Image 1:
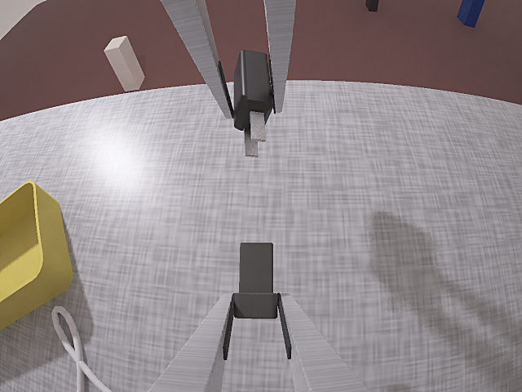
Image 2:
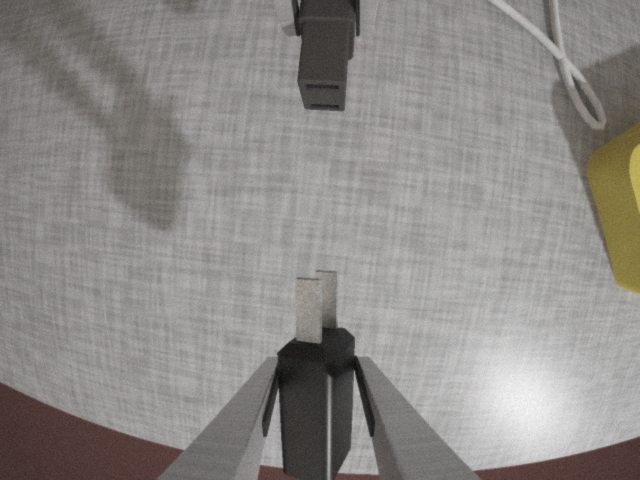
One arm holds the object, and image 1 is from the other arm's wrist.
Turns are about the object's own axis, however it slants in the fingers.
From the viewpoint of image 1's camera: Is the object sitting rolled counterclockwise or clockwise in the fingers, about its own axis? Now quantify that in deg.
21.1° clockwise
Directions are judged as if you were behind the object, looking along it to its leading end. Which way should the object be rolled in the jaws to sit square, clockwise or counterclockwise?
clockwise
